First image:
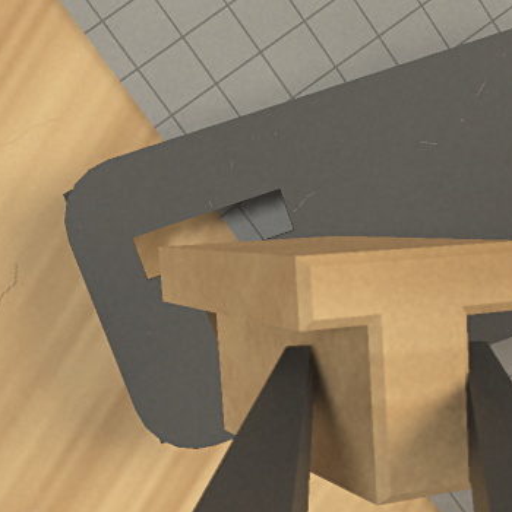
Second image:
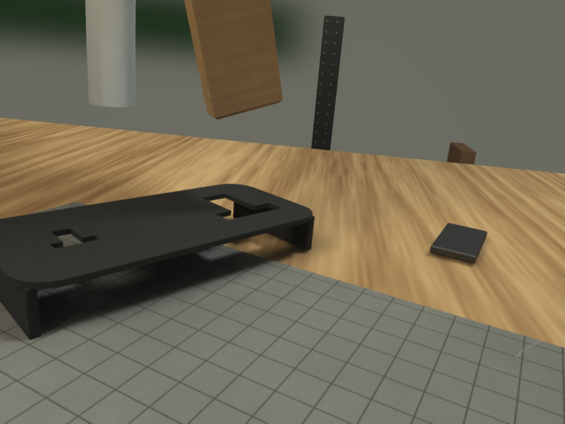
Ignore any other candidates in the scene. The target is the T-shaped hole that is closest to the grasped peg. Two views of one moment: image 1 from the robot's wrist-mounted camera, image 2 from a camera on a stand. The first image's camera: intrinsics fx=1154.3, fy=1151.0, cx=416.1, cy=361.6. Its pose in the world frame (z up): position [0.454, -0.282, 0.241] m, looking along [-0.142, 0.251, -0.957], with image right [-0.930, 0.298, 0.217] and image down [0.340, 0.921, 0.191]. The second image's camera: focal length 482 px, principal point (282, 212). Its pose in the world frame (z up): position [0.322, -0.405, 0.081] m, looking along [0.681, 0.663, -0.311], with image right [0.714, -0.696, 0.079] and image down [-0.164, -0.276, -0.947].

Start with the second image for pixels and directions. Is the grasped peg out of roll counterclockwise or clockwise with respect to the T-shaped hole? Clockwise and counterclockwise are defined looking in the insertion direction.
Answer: Clockwise
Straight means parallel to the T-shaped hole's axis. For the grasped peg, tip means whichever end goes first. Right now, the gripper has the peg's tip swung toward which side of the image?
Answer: Right
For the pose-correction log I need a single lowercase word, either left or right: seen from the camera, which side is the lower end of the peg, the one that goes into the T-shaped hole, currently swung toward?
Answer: right
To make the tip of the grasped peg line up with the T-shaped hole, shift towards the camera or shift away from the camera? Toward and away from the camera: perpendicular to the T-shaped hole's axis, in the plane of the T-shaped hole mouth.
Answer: Towards
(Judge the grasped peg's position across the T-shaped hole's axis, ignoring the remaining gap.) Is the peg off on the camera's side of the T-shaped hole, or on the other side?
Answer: the other side
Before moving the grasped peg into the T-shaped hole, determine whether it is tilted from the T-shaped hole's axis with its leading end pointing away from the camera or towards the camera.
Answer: Away
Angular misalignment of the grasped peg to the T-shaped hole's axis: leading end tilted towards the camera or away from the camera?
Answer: Away
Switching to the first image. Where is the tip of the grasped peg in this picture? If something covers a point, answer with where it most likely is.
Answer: (254, 333)
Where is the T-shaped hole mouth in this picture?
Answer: (232, 285)
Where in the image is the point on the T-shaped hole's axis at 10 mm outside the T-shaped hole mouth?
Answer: (236, 292)
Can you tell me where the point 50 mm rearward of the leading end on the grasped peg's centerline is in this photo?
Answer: (395, 368)
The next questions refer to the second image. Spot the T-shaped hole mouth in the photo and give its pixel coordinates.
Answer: (234, 204)
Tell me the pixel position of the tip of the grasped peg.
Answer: (235, 104)
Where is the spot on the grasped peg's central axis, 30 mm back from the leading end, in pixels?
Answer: (222, 27)
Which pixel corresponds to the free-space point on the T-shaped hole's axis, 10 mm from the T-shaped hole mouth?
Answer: (235, 182)
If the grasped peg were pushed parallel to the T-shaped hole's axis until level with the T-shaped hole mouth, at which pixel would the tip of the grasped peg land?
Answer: (231, 202)
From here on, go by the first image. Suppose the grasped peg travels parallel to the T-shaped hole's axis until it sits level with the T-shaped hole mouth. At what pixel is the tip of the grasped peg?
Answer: (236, 296)
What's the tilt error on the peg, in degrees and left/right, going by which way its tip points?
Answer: 15° left
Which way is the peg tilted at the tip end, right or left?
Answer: Left
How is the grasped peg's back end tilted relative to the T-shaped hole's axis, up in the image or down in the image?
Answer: Up
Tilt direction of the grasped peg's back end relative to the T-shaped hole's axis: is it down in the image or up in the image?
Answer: Up
